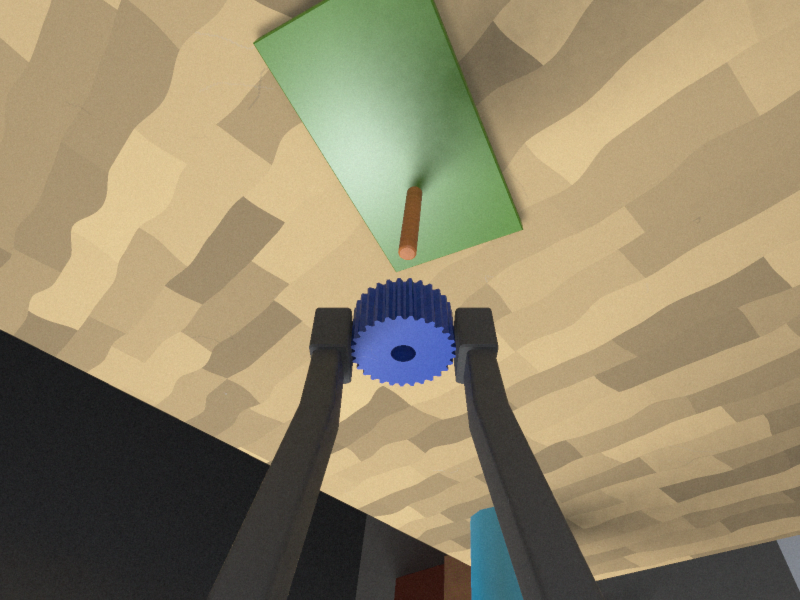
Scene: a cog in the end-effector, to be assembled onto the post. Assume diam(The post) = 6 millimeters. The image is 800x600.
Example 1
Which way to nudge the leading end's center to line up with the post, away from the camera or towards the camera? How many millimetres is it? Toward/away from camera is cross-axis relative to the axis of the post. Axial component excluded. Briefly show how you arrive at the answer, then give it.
Leading end at (403, 315), post at (407, 253)
Gap along the axis ≈ 29.2 mm
Pushed straight on, it lands at (410, 253)
Its miss has a component of 0.8 px towards the camera
Scale that way ≈ 2.45 px/mm
Offset = 0.8 / 2.45 = 0.3 mm
Answer: Away, 0.3 mm
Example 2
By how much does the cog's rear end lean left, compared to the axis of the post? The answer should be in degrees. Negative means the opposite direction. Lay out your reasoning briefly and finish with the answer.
Leading end at (403, 315)
10 mm back along its center line: (403, 341)
If it were straight, that would be at (400, 340)
The difference has a component of 3.1 px right
At about 3.71 px/mm, that's 3.1 / 3.71 = 0.8 mm
Its rear end leans asin(0.8 / 10) = 5° that way, so its leading end points left
Answer: -5
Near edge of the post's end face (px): (407, 247)
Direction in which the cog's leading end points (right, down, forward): [0.00, -0.68, 0.74]
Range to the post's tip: 16.7 cm
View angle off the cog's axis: 44°
